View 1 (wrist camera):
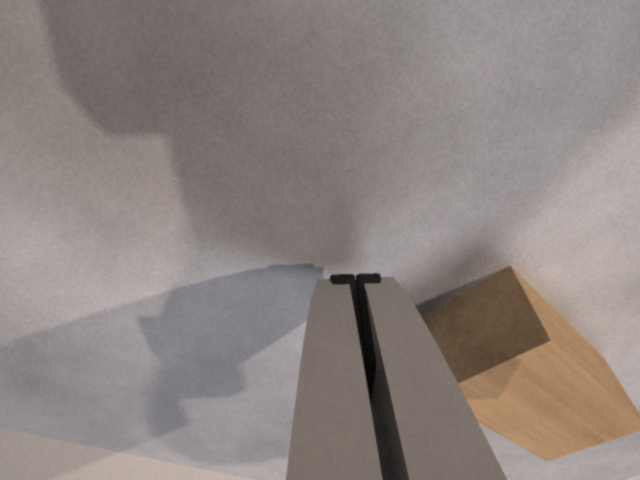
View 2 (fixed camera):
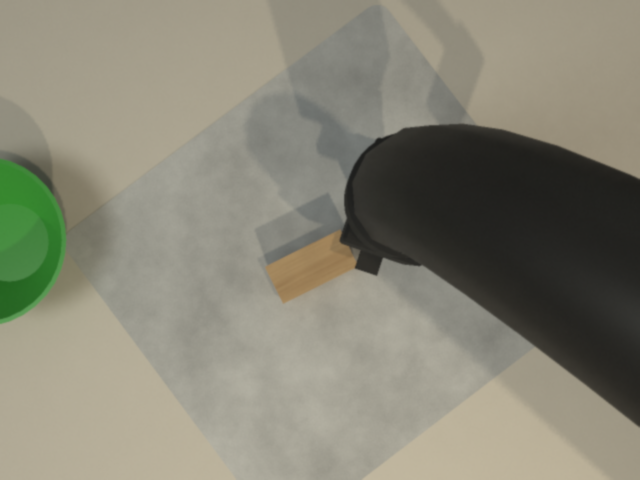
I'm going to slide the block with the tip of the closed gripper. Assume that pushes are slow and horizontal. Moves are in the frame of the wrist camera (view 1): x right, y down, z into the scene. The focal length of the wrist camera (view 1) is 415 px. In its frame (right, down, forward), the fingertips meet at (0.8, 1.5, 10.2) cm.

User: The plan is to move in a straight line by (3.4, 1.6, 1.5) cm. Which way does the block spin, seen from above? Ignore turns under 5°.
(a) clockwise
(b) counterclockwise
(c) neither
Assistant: c
